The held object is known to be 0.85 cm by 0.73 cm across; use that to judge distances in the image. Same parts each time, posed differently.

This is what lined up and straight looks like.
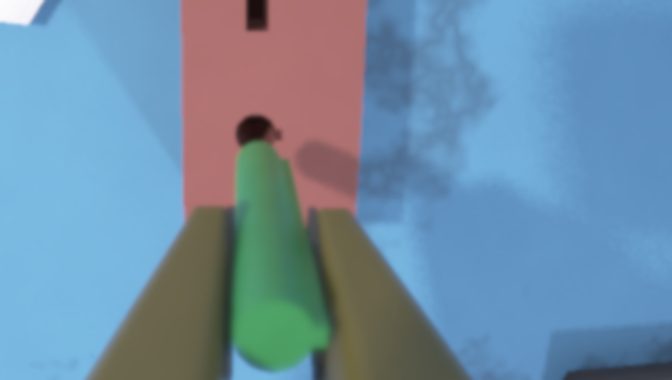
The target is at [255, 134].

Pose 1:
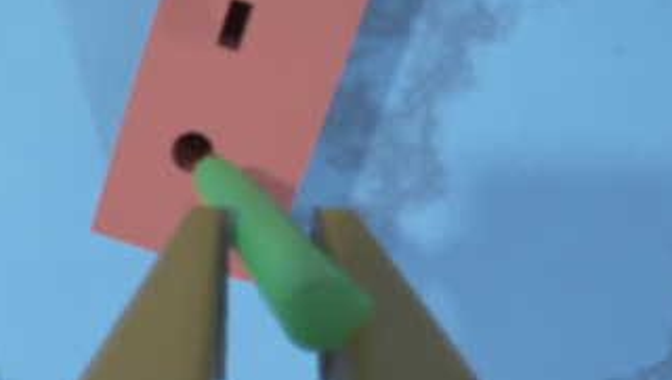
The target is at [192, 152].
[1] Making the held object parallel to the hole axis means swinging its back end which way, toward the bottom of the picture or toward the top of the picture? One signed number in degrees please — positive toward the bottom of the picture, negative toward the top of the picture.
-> 3

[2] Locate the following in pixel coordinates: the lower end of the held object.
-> [215, 178]

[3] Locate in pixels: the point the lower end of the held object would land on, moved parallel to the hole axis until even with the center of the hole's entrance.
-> [217, 160]

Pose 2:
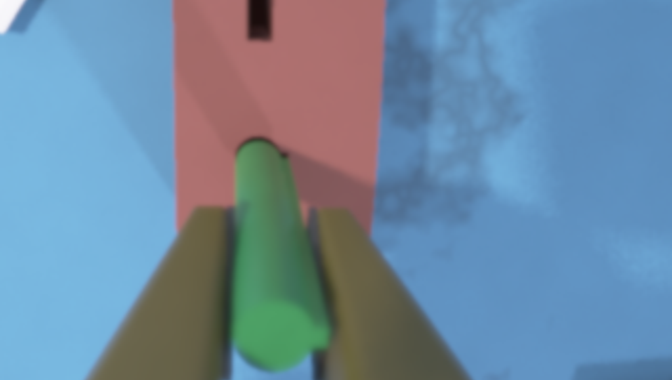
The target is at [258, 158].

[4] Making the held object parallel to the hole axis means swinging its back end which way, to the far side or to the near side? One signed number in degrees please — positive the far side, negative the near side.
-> 0

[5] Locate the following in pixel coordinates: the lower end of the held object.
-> [258, 163]

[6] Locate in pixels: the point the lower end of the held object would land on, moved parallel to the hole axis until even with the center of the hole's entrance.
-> [258, 159]

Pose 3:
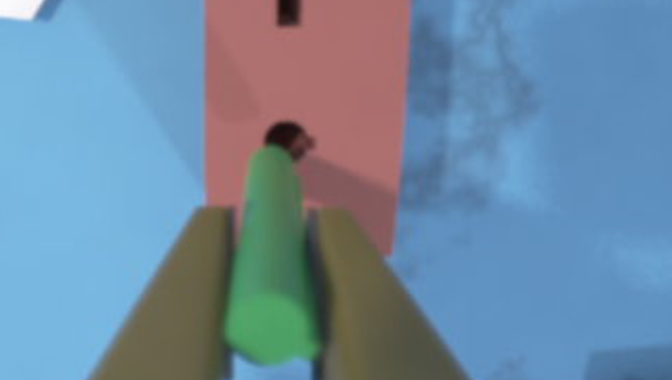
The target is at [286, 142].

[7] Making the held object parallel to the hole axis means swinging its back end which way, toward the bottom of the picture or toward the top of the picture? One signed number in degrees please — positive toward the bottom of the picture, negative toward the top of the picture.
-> 1

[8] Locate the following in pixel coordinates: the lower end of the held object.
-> [270, 168]

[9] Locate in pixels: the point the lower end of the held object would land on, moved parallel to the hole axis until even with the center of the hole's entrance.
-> [268, 159]

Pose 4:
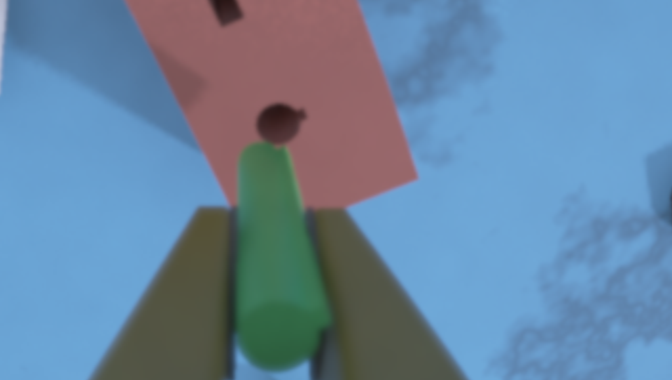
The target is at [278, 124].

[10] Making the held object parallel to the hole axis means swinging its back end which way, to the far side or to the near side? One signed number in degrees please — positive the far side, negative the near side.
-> 12

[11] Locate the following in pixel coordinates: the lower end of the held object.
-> [260, 163]

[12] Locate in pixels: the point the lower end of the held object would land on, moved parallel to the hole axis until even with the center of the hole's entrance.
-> [255, 143]

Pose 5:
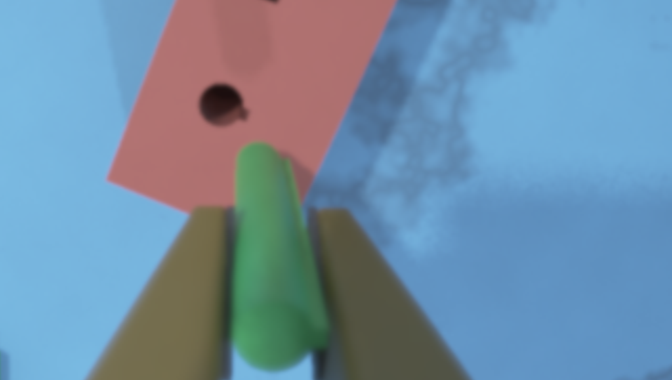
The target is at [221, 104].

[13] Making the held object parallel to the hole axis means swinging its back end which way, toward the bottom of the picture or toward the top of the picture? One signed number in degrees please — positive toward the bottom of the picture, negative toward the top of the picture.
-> -1

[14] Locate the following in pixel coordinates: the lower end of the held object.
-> [258, 163]

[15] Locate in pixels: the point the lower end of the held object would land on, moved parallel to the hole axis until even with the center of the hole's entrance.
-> [258, 151]
